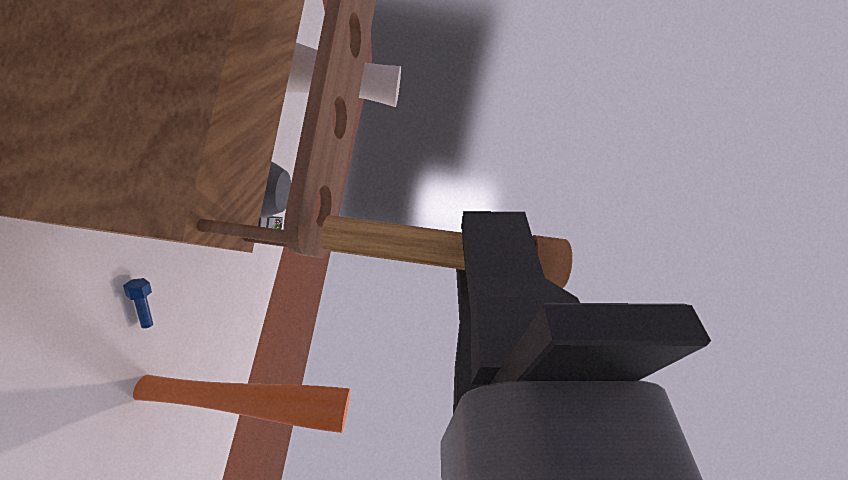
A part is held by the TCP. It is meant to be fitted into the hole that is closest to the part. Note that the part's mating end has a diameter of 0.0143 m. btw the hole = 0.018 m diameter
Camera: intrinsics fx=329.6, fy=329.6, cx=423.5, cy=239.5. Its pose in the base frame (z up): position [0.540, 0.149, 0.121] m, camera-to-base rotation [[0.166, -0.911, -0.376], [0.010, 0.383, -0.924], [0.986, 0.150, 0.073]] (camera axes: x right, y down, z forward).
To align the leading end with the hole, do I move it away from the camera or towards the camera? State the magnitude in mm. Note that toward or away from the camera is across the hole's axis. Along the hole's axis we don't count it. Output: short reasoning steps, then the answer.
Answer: Leading end at (328, 232), hole at (323, 206)
Gap along the axis ≈ 6.6 mm
Pushed straight in, it lands at (312, 230)
Its miss has a component of 8.6 px towards the camera
Scale that way ≈ 0.97 px/mm
Offset = 8.6 / 0.97 = 8.9 mm
Answer: away, 8.9 mm
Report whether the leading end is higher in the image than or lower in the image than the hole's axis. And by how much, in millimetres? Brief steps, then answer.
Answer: Leading end at (328, 232), hole at (323, 206)
Gap along the axis ≈ 6.6 mm
Pushed straight in, it lands at (312, 230)
Its miss has a component of 25.6 px down in the image
Scale that way ≈ 2.42 px/mm
Offset = 25.6 / 2.42 = 10.6 mm
Answer: lower, 10.6 mm
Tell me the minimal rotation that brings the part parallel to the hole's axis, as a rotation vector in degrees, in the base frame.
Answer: [0, 0, 0]
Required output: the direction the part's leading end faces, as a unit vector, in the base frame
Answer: [-0.07, -0.13, -0.99]
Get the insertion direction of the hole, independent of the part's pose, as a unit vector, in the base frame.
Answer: [-0.07, -0.13, -0.99]
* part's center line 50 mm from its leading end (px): (452, 249)
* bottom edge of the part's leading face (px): (325, 250)
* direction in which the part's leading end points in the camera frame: [-0.99, -0.13, 0.07]
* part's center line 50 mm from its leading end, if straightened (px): (452, 249)
